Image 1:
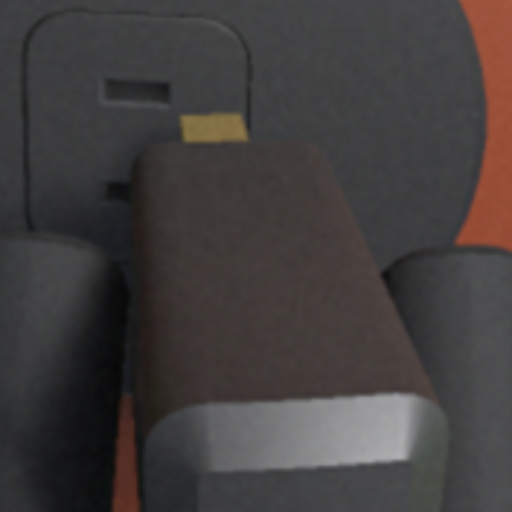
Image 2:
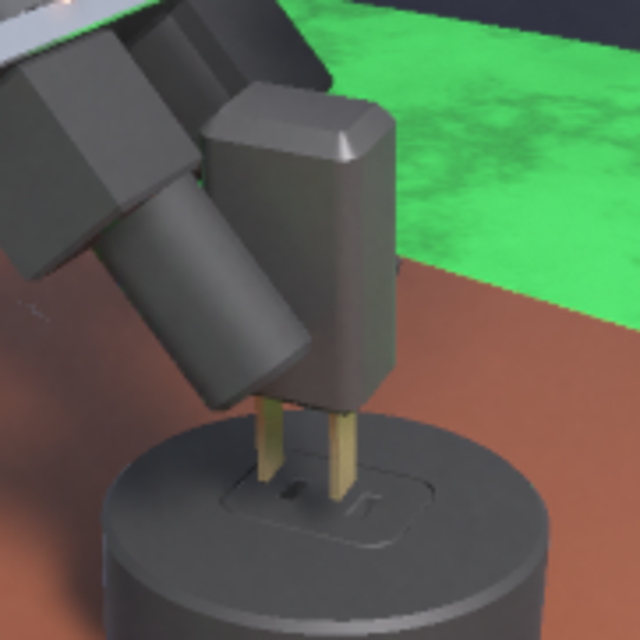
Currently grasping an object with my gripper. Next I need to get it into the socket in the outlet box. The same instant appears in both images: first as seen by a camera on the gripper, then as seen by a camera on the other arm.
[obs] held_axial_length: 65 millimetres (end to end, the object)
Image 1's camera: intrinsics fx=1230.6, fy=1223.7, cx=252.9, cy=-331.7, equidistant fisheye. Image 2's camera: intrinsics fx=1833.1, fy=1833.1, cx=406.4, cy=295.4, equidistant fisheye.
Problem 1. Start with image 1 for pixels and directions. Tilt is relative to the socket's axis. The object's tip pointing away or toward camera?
away
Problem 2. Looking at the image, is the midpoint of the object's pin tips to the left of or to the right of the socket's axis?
Right
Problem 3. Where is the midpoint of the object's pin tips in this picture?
(209, 174)
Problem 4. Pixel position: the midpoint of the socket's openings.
(134, 144)
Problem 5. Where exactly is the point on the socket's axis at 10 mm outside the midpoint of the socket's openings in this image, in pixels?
(125, 181)
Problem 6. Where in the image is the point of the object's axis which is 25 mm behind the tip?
(232, 284)
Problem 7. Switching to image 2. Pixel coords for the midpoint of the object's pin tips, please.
(307, 481)
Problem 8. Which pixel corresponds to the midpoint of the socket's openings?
(328, 496)
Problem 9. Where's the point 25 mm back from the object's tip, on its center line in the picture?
(303, 348)
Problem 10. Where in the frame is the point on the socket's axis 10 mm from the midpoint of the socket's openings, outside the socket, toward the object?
(330, 443)
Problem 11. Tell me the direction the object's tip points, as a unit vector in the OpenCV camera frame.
[-0.01, 0.87, 0.49]
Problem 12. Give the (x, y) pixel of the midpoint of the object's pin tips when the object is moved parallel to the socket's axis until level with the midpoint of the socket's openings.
(306, 519)
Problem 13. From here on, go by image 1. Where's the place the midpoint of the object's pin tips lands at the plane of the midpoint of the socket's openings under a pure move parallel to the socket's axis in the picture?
(212, 149)
